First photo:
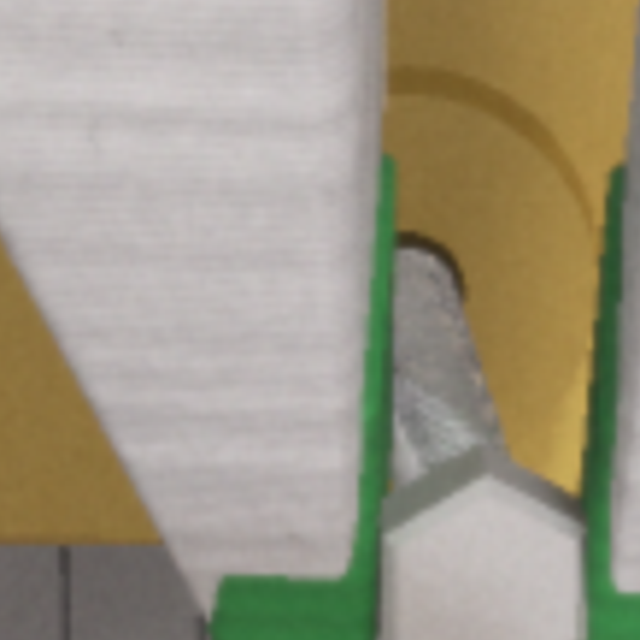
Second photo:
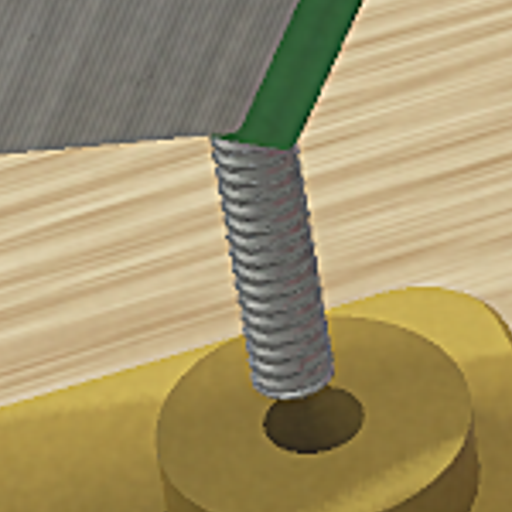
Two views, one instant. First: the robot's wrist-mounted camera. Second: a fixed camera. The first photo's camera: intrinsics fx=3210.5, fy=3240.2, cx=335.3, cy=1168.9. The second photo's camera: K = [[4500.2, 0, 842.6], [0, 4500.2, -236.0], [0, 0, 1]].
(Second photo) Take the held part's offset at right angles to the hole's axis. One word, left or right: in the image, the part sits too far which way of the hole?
left
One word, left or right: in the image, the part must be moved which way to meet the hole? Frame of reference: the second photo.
right
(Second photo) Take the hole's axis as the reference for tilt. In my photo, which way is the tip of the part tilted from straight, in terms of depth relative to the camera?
Toward the camera
